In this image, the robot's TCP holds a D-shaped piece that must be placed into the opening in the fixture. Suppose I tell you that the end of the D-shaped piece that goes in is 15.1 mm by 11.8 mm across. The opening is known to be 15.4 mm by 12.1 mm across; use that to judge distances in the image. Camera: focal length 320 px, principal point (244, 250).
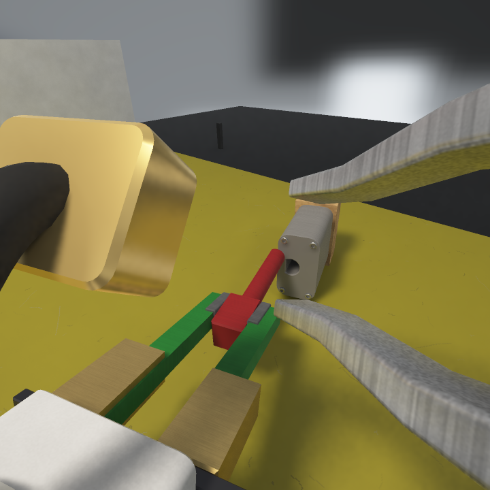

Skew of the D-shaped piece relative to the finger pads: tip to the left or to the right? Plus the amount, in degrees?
0 degrees
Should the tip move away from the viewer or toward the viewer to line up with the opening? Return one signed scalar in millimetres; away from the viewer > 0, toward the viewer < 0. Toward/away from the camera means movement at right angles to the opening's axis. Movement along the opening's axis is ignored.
5.1
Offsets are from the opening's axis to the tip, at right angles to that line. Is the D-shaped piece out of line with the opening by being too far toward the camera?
Yes
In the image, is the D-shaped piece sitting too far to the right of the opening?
No
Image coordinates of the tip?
(276, 256)
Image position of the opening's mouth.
(290, 267)
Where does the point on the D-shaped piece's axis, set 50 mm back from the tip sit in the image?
(255, 290)
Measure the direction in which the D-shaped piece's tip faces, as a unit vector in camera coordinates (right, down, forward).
[0.38, -0.49, 0.79]
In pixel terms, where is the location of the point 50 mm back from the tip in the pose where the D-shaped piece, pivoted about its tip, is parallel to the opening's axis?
(255, 290)
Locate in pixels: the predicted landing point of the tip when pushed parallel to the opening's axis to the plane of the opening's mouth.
(277, 254)
